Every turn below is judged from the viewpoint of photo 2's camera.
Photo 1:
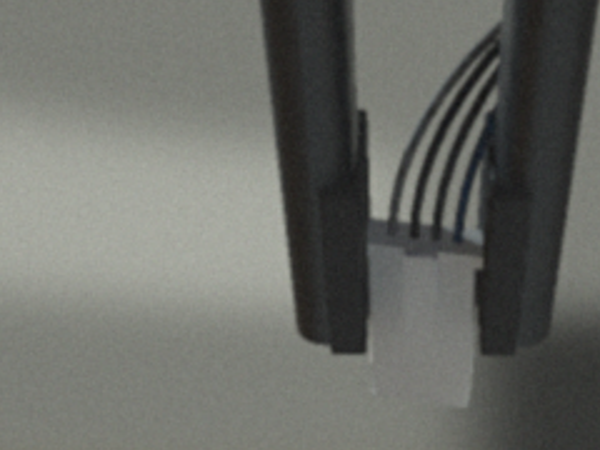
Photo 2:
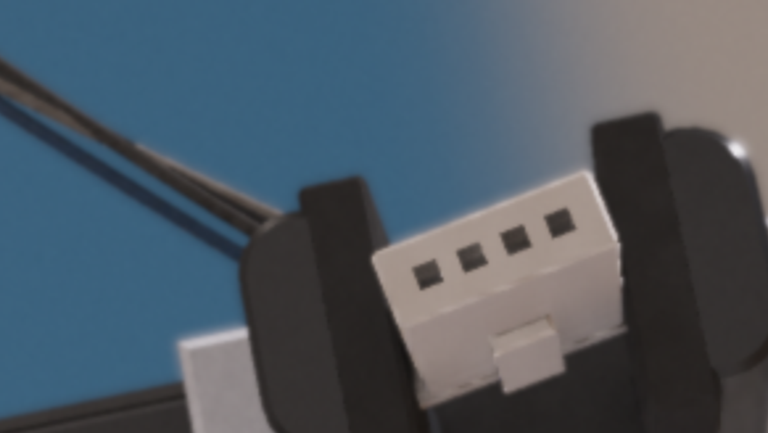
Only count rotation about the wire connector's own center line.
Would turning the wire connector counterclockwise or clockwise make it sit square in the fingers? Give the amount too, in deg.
10° clockwise
